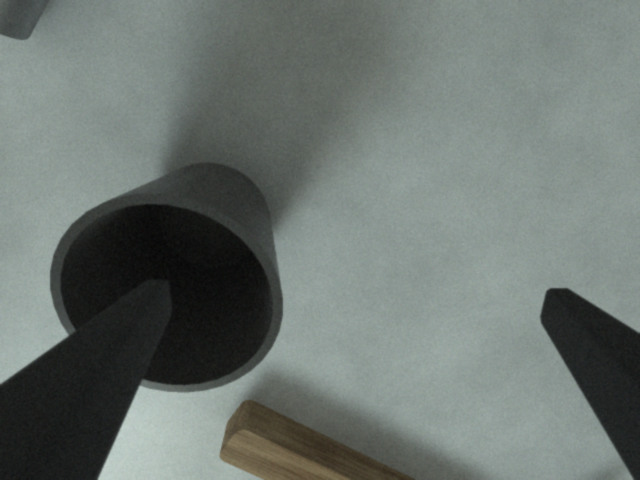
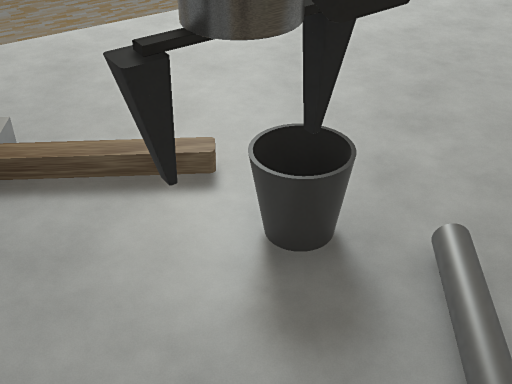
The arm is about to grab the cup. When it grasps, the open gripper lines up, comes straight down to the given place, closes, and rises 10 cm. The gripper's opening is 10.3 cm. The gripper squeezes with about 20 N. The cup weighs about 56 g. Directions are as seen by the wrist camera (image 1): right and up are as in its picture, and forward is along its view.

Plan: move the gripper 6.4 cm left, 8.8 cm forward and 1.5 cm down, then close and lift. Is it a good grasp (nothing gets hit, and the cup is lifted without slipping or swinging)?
No.

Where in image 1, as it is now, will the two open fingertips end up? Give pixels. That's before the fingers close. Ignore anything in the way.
(85, 308) and (313, 312)

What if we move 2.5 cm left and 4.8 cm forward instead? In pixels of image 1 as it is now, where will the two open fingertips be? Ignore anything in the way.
(141, 281) and (418, 287)

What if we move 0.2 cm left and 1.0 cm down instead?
(163, 330) and (536, 338)
